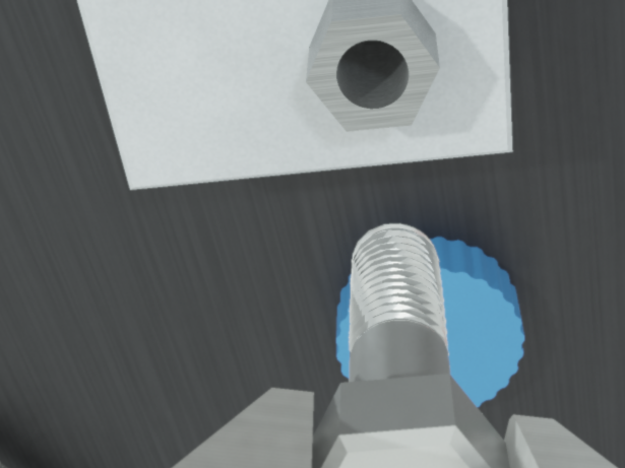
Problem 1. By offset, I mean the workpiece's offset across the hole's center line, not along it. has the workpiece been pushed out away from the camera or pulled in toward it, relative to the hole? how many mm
pulled in toward the camera, 2.5 mm
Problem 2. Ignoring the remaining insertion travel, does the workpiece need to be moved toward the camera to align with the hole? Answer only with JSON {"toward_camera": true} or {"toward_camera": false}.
{"toward_camera": false}
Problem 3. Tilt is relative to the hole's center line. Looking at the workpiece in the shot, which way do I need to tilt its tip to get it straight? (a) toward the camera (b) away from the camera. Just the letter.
a
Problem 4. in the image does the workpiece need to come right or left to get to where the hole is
left
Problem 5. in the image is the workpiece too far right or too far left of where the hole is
too far right
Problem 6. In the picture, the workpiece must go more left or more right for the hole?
More left
